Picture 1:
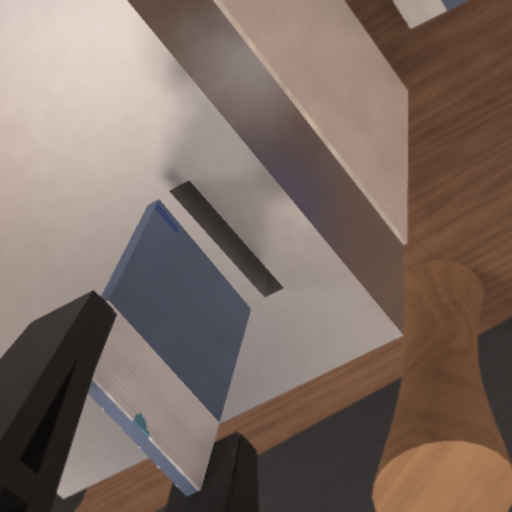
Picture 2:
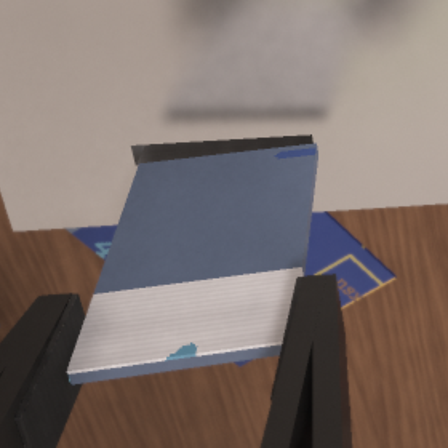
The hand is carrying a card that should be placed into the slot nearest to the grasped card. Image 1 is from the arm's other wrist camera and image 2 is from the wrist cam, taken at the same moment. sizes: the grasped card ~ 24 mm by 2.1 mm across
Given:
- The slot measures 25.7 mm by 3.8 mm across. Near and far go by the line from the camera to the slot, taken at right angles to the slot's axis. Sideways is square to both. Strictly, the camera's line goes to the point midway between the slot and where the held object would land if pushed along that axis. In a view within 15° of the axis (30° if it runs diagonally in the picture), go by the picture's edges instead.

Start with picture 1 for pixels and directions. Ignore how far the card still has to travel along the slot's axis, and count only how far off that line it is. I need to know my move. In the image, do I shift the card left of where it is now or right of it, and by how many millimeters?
Right of it, 3 mm

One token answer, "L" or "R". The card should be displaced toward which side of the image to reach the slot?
R

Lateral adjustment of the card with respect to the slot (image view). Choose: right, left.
Right

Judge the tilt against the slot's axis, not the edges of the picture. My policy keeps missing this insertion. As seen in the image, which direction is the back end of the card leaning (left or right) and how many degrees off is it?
Left, 3 degrees

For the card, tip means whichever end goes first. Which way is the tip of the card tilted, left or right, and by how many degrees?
Right, 3 degrees

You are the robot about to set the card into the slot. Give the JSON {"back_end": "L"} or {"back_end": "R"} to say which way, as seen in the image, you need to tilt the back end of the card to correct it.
{"back_end": "R"}

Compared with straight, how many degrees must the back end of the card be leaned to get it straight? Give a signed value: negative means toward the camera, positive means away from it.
+3°
